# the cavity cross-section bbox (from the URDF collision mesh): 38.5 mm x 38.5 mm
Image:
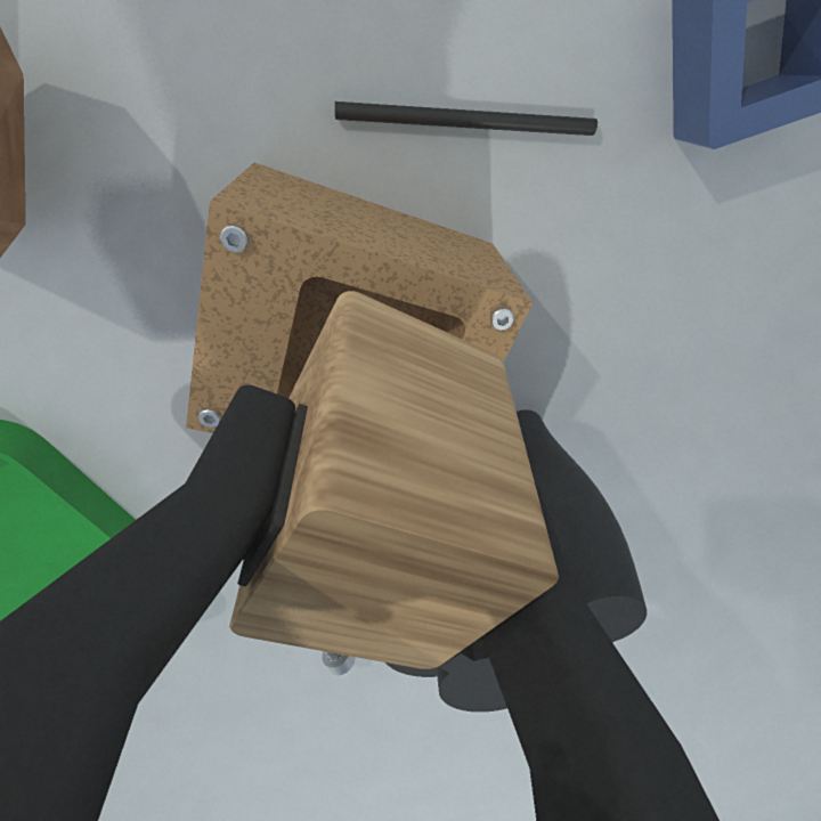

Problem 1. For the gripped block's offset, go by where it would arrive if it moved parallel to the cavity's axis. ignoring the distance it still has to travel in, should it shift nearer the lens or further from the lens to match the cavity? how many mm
further from the lens, 4 mm

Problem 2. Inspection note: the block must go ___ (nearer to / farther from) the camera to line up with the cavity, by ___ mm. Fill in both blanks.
Farther from, 4 mm

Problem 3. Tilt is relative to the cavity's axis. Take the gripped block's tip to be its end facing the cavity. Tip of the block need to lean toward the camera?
No

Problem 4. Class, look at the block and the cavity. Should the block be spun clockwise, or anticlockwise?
anticlockwise

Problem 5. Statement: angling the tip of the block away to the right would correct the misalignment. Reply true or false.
false

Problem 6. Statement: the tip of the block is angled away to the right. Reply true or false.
true

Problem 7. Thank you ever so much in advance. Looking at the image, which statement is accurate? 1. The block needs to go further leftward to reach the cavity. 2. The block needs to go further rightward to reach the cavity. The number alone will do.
1

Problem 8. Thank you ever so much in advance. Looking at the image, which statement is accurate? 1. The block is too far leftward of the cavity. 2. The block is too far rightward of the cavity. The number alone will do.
2
